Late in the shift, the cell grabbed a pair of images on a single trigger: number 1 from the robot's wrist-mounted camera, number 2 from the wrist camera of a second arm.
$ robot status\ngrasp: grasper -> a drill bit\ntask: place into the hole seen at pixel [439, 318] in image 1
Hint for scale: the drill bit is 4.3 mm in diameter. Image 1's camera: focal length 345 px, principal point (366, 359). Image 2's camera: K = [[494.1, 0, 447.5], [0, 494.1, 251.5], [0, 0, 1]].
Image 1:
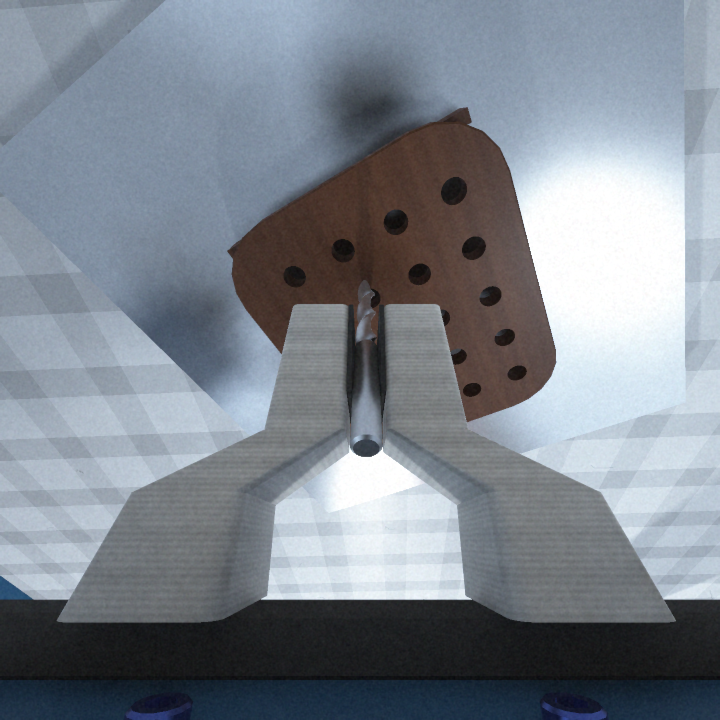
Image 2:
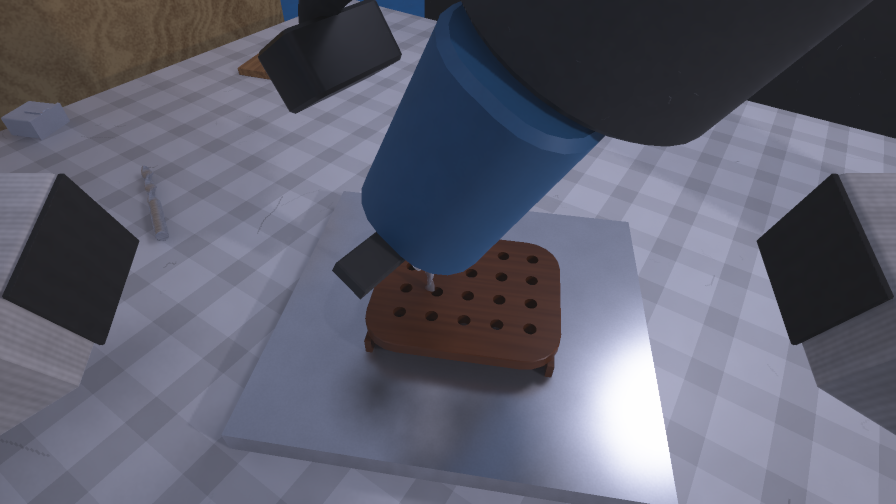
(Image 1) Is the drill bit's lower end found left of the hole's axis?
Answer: yes

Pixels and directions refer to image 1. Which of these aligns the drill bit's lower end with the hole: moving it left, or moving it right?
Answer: right

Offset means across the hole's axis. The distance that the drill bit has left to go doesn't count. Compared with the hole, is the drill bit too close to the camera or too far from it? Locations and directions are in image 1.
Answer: Too close

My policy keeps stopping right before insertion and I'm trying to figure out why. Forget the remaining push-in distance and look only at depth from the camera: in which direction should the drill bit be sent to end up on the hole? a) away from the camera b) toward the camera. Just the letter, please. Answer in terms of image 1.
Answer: a

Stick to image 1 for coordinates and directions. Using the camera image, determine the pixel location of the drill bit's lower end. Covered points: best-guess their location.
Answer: (366, 287)

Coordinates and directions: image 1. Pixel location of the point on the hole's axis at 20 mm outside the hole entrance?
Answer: (455, 359)

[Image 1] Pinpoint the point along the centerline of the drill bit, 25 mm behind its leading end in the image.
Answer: (366, 335)

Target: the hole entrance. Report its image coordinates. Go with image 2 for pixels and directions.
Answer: (471, 273)

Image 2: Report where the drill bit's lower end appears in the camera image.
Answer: (430, 289)

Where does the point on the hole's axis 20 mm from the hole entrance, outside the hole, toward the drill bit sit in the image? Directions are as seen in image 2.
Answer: (473, 242)

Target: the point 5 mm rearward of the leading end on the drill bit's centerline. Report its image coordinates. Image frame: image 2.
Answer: (429, 282)

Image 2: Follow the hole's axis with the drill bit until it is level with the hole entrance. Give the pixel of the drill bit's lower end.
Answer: (430, 289)

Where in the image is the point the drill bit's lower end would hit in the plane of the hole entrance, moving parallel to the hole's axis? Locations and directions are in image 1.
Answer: (366, 287)

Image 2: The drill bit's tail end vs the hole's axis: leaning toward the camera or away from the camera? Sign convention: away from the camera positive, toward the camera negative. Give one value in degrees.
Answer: 0

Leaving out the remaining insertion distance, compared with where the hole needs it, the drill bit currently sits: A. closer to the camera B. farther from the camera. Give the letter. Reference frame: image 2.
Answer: A

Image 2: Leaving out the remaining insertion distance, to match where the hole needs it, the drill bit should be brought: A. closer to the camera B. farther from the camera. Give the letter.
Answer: B
